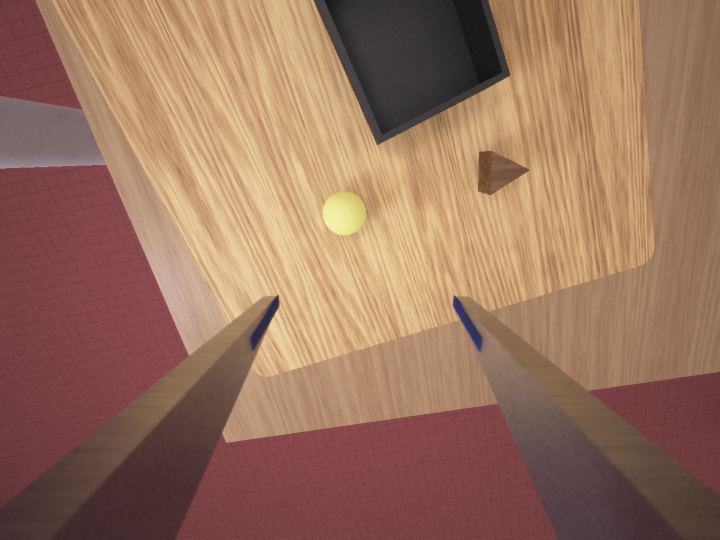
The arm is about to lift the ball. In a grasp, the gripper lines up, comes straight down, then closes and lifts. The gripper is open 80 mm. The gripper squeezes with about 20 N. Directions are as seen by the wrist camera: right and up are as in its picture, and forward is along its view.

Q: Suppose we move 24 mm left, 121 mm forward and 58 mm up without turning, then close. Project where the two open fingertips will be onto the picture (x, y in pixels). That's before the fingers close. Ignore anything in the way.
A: [286, 218] and [382, 217]

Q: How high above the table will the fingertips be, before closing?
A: 15 mm

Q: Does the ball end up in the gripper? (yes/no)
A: yes
